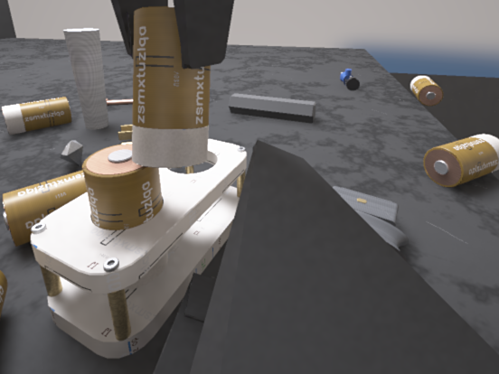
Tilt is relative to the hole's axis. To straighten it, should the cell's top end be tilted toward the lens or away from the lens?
Toward the lens, 14 degrees.
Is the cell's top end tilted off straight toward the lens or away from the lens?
Away from the lens, 14 degrees.
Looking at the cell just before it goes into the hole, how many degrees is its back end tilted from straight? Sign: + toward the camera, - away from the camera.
-14°
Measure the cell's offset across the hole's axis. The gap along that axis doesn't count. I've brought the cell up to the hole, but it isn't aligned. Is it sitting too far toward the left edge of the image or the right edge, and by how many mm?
The left edge, 8.5 mm
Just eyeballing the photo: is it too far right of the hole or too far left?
It's too far left.
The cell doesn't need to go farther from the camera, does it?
Yes, it does.
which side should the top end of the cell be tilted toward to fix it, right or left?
left
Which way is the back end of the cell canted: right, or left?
It's canted right.
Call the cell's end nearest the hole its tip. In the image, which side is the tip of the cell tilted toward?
Left
